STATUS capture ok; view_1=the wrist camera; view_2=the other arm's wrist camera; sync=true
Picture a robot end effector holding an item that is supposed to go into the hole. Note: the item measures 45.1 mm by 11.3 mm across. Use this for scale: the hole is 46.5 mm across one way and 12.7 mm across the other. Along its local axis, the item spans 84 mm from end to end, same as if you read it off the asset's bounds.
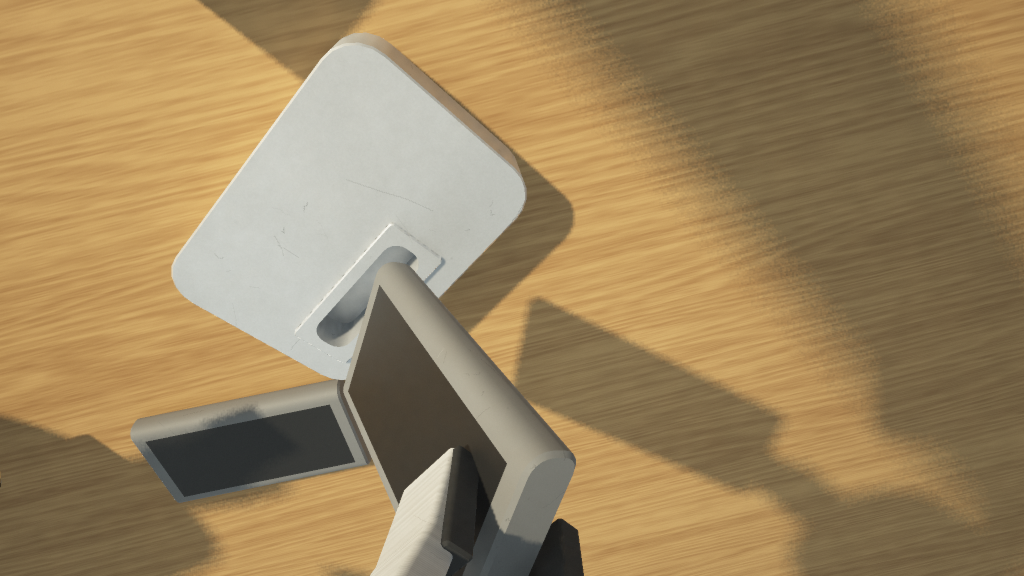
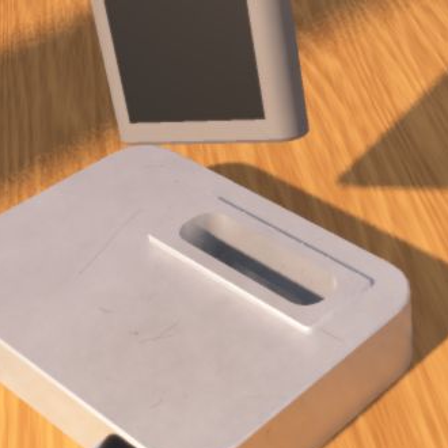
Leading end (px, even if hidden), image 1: [377, 332]
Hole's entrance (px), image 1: [366, 298]
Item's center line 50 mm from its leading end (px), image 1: [442, 439]
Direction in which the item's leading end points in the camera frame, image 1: [-0.47, -0.41, 0.78]
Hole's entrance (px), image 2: [255, 256]
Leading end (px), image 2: [214, 139]
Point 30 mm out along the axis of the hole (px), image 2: [235, 147]
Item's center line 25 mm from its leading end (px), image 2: [192, 20]
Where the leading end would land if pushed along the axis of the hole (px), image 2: [234, 240]
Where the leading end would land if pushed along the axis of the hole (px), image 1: [384, 283]
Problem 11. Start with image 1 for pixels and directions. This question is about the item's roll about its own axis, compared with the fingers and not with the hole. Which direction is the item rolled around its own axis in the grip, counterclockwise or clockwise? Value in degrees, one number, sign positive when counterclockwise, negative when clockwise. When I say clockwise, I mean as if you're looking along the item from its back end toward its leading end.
+25
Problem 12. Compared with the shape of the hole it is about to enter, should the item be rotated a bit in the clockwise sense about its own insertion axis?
Yes
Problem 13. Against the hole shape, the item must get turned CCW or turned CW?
CW
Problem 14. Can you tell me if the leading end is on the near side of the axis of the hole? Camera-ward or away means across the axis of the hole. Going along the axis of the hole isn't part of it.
Yes
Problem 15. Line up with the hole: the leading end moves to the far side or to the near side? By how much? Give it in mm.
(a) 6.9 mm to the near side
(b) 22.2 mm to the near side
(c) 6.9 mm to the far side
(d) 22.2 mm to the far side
c
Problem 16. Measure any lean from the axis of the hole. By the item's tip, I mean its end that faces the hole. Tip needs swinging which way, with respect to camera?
Toward the camera.
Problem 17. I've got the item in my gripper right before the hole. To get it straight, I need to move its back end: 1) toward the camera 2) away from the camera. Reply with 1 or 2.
2
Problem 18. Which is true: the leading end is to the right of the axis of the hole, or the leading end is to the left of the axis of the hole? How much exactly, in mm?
Right, 5.1 mm
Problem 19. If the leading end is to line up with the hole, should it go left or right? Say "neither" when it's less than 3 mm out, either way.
Left
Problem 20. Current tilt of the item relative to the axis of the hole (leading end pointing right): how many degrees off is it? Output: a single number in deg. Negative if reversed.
-20
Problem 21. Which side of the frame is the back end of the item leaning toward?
Right
